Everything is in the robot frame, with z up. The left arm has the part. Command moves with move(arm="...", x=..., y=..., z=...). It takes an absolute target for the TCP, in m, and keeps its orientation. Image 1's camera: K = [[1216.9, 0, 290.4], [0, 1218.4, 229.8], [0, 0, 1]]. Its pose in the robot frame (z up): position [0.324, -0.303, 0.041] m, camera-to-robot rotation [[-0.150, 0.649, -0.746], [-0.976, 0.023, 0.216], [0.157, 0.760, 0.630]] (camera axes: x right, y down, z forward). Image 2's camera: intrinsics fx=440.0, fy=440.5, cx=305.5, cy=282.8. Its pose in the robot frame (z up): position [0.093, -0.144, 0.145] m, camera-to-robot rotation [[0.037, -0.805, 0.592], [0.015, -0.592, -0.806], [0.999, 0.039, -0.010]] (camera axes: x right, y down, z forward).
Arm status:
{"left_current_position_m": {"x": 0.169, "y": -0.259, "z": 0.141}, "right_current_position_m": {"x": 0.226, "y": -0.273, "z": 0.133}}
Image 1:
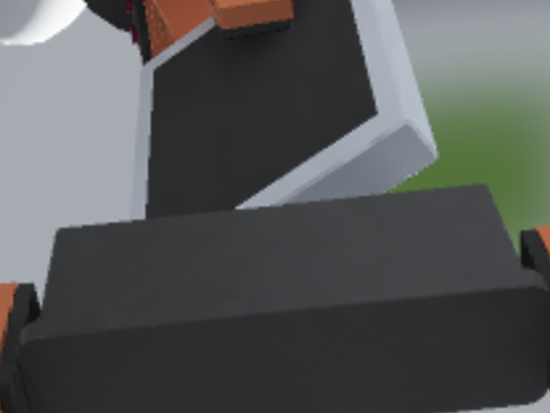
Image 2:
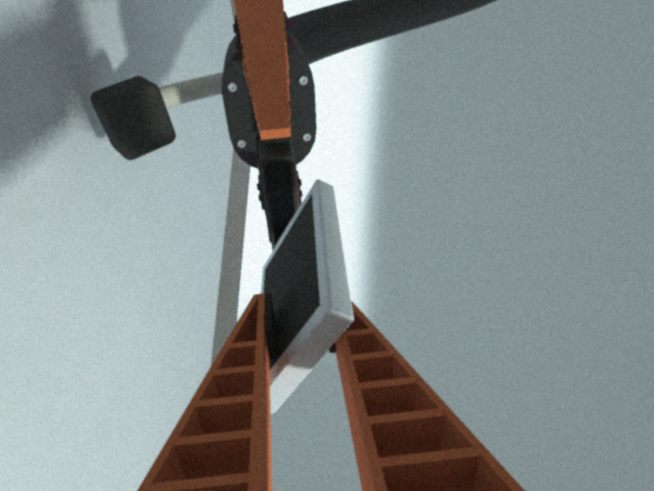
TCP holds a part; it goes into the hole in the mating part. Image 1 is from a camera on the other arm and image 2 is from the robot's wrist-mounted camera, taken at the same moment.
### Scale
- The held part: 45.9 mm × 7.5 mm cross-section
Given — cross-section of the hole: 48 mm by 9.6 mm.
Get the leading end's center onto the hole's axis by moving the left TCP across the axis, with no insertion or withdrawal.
move(arm="left", x=0.168, y=-0.259, z=0.137)
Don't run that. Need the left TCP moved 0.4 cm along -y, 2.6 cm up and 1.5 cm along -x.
move(arm="left", x=0.154, y=-0.263, z=0.167)
